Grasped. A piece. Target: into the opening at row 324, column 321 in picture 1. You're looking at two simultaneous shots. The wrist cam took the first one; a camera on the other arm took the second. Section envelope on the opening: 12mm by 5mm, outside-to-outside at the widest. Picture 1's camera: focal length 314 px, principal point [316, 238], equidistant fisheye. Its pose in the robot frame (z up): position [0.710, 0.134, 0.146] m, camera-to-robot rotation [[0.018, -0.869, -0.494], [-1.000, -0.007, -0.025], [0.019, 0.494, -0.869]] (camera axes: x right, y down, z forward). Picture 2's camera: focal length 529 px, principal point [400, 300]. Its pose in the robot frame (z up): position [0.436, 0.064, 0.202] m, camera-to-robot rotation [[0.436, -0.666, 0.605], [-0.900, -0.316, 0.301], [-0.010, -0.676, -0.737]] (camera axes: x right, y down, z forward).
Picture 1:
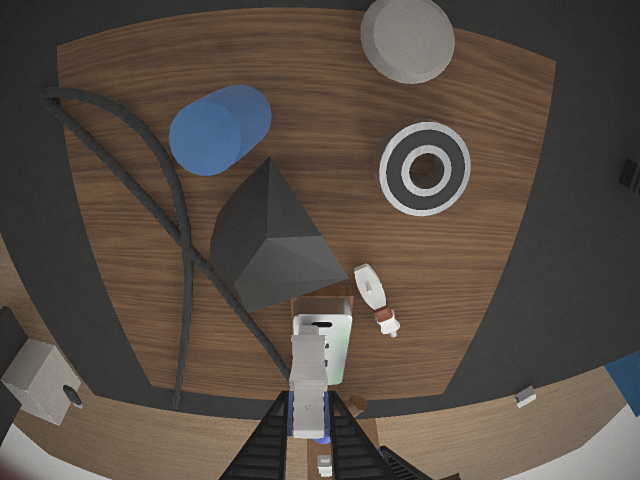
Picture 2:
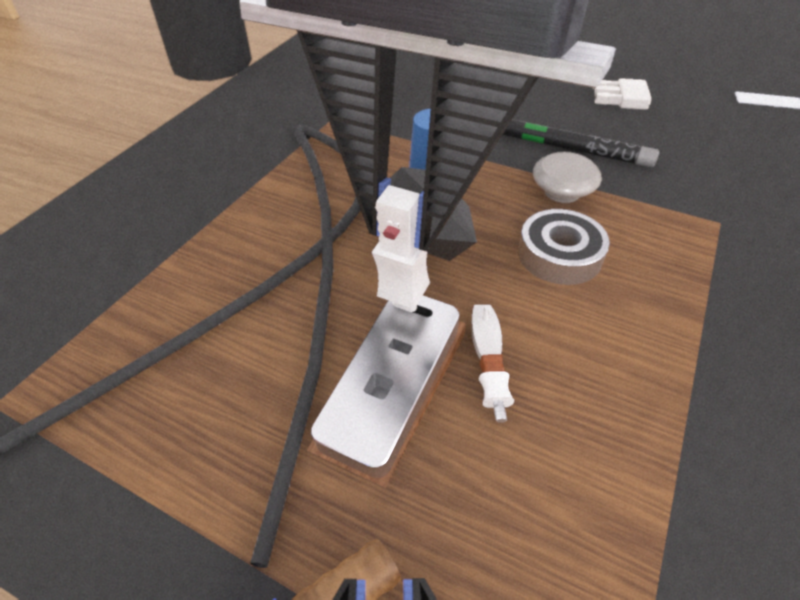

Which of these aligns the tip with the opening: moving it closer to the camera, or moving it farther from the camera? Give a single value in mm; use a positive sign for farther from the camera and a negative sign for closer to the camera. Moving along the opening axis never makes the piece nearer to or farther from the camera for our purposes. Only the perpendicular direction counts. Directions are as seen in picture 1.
-1.1
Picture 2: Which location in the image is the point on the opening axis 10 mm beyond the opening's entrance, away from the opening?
[420, 297]
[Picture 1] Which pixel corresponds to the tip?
[308, 327]
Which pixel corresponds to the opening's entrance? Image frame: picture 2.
[420, 310]
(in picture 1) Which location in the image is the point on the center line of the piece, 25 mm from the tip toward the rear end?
[308, 364]
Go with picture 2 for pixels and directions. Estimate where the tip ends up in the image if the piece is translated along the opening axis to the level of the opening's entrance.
[404, 307]
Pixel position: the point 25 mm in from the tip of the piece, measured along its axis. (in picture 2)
[402, 268]
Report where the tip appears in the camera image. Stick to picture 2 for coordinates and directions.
[404, 305]
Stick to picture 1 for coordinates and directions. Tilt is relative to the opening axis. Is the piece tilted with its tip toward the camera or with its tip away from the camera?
It's tilted 1.9° with its tip away from the camera.
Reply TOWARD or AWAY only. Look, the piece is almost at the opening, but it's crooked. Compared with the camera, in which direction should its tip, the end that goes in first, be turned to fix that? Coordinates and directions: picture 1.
TOWARD
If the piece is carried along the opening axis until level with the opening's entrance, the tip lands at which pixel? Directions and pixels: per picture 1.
[308, 326]
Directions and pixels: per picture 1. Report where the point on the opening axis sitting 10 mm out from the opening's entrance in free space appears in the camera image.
[322, 339]
